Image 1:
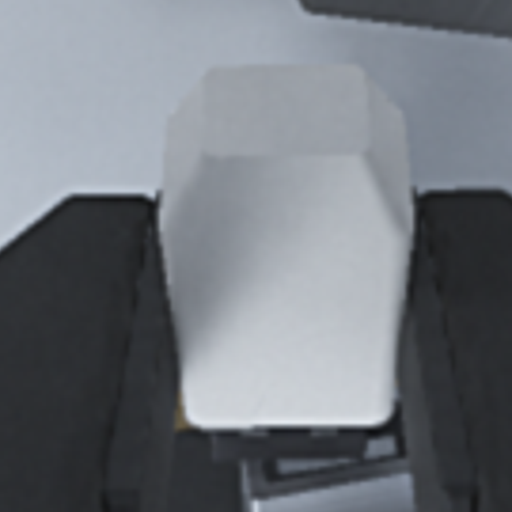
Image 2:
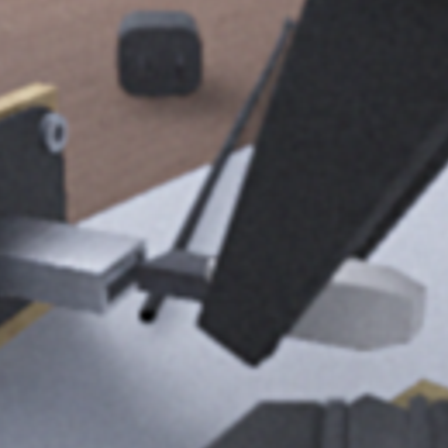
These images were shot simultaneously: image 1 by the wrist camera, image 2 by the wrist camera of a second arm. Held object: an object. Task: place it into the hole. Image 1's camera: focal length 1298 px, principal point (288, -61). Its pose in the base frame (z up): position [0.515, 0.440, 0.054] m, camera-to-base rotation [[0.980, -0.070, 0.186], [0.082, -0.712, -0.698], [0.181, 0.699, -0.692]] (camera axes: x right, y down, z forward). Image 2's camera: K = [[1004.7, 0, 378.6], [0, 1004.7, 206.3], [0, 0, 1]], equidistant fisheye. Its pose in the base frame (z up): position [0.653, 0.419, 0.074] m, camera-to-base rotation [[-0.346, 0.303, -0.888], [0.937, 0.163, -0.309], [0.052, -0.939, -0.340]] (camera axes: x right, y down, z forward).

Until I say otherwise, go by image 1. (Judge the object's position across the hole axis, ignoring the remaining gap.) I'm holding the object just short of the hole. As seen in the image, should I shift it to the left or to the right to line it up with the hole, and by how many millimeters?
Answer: To the right, 3.6 mm
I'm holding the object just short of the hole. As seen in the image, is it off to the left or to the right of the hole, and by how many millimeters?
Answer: To the left, 3.6 mm
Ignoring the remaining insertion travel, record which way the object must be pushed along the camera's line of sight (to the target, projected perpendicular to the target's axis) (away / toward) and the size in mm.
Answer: Away, 0.9 mm
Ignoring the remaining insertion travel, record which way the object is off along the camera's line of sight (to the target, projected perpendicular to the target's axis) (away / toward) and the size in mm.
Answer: Toward, 0.9 mm
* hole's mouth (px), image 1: (334, 440)
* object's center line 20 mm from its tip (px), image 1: (287, 307)
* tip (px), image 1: (289, 433)
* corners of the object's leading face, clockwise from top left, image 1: (214, 407), (363, 405), (366, 460), (212, 463)
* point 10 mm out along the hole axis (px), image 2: (183, 286)
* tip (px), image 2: (154, 269)
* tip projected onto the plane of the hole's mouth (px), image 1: (289, 450)
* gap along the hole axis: 3.1 mm
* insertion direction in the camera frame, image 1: [0.01, 0.70, 0.71]
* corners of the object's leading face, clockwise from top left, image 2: (136, 263), (171, 248), (170, 275), (135, 292)
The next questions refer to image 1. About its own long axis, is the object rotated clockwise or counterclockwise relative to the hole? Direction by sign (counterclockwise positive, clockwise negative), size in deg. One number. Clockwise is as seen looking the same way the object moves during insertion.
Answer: -10
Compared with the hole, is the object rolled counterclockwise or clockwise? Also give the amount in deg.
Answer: 10° clockwise
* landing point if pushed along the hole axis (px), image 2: (136, 266)
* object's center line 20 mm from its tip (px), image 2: (273, 290)
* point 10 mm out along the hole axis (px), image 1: (337, 384)
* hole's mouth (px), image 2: (125, 275)
